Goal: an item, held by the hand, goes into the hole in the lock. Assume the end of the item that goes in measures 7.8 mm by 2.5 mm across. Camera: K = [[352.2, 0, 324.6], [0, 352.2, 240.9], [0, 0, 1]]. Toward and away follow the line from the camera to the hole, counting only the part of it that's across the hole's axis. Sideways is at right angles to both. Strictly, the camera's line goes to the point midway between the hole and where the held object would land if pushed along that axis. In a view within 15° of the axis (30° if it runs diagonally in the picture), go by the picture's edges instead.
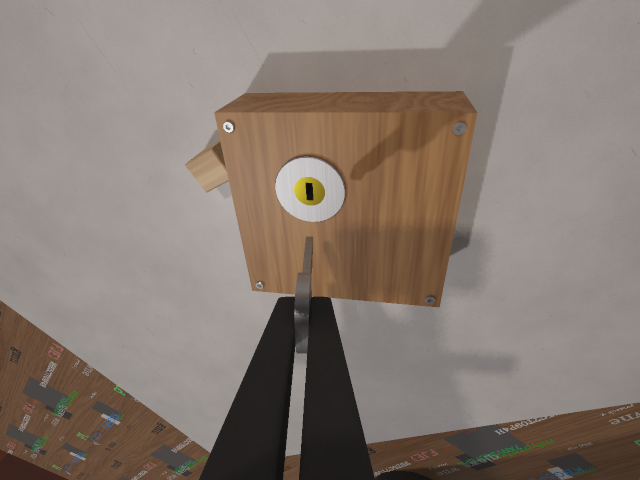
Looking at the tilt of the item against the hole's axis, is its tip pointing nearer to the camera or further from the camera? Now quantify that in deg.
further, 10 degrees
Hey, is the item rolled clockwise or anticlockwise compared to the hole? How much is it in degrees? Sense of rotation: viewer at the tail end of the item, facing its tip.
clockwise, 2 degrees
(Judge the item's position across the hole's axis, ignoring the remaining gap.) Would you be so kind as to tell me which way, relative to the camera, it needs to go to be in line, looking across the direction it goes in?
Toward the camera
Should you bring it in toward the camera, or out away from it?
In toward the camera
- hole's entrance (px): (309,191)
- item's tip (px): (309,242)
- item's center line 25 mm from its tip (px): (306,279)
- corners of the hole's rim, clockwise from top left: (305,182), (312,182), (313,200), (306,200)
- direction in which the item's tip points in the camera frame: [0.00, -0.47, 0.88]
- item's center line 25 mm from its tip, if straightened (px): (294,285)
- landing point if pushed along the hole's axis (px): (322,206)
